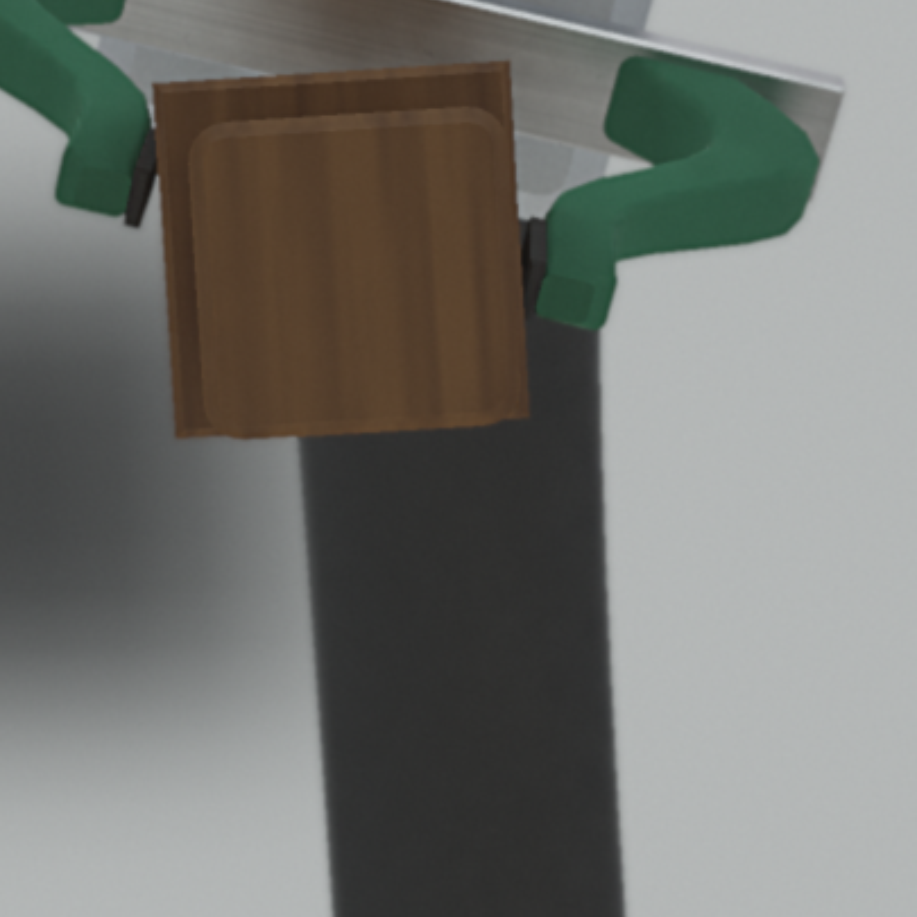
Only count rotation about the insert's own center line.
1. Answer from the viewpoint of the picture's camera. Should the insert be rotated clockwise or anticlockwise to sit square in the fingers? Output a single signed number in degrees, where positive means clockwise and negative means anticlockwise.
17
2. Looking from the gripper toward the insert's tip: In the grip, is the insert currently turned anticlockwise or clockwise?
Clockwise
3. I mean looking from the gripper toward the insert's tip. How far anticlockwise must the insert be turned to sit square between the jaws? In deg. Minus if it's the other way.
17
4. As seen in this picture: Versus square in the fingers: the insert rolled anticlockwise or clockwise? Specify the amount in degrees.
17 degrees anticlockwise
